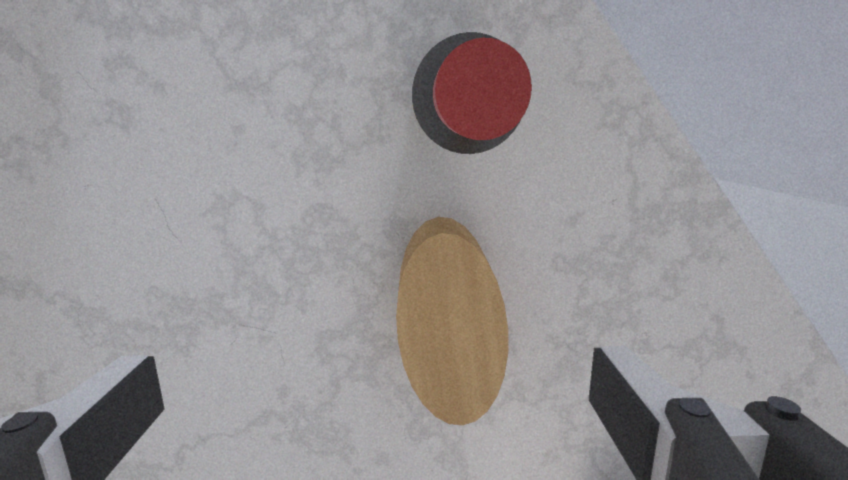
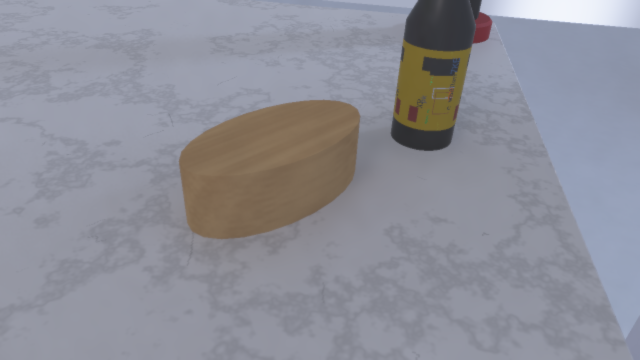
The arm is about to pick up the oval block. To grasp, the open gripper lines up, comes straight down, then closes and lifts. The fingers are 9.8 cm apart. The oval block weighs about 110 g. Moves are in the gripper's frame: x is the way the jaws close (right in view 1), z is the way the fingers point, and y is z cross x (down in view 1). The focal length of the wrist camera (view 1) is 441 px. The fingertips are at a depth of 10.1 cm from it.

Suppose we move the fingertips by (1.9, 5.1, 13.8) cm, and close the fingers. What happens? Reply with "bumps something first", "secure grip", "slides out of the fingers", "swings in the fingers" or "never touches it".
secure grip

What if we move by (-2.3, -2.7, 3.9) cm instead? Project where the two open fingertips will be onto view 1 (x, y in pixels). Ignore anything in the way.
(137, 227) and (470, 222)

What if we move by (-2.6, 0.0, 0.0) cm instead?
(43, 385) and (476, 376)

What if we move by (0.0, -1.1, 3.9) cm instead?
(225, 277) and (545, 271)

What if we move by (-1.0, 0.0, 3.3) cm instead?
(189, 318) and (515, 312)
